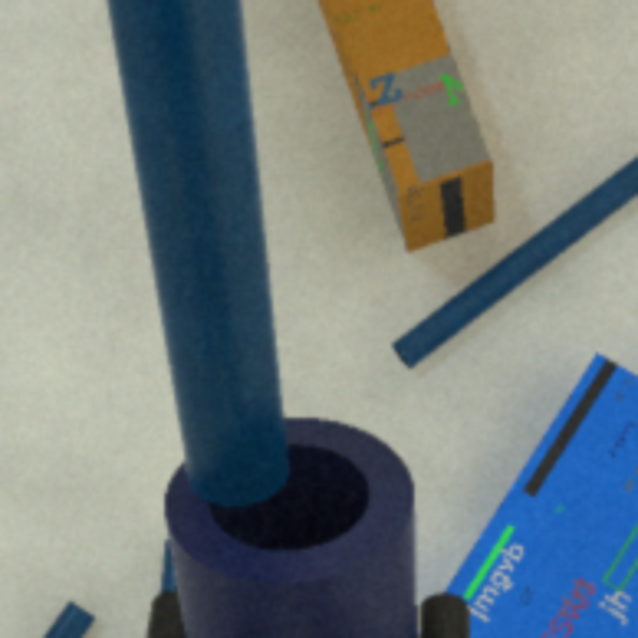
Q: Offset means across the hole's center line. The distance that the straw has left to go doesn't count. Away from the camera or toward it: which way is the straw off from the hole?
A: away

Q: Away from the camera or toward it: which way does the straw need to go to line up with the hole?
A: toward

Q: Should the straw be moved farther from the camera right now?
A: No

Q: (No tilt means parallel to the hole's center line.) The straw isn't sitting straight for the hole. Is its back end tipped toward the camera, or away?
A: Toward

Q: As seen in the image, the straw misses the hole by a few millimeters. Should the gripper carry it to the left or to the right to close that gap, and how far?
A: To the right, 3.0 mm
